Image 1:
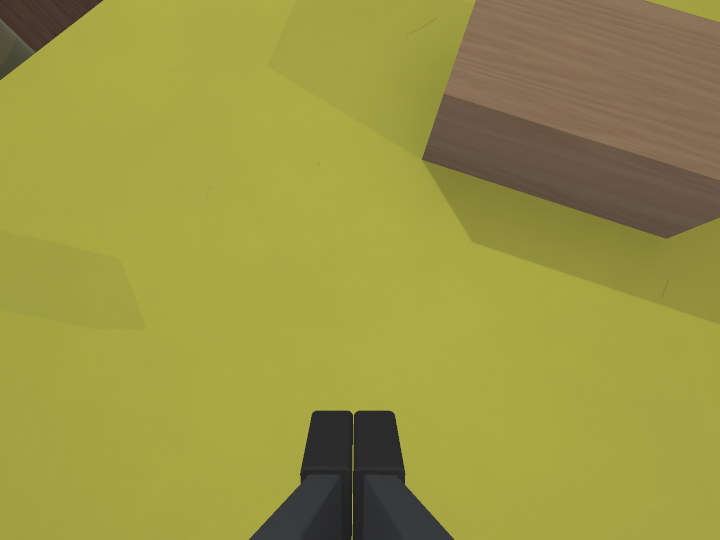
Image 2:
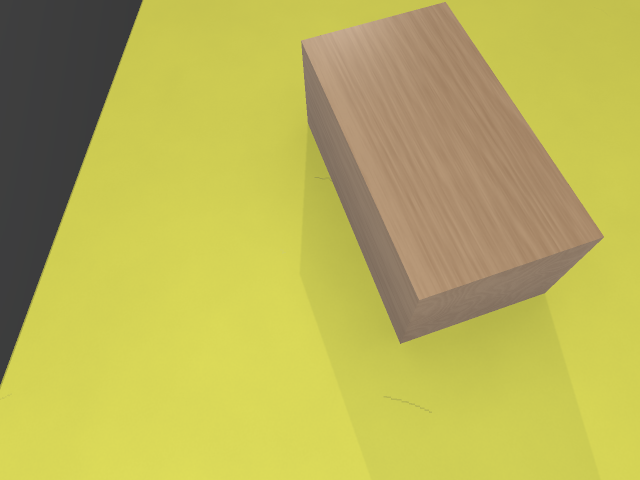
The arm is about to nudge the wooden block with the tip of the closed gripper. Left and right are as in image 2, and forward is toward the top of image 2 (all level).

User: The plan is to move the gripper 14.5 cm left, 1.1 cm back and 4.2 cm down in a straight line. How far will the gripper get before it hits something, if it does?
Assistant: About 11.6 cm
